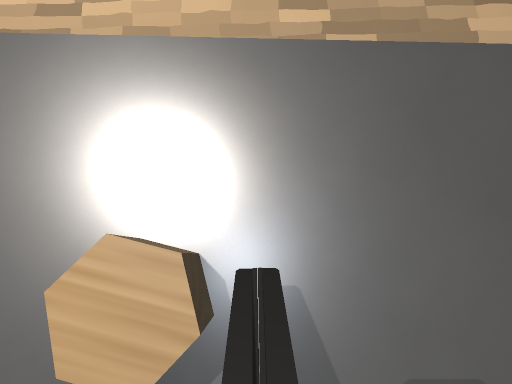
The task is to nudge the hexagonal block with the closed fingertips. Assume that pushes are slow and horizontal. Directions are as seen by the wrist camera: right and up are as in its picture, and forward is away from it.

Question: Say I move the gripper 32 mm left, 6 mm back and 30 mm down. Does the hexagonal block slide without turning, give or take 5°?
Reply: No.

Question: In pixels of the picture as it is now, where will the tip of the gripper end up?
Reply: [173, 354]

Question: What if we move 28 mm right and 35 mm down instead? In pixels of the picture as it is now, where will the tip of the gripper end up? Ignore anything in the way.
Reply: [327, 360]

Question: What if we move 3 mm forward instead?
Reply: [257, 270]
